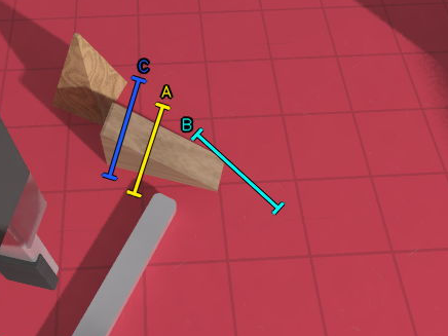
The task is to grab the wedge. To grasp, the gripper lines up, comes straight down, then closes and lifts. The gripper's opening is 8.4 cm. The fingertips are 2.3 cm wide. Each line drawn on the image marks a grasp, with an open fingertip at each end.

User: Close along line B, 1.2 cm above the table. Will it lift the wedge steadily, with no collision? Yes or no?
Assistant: No
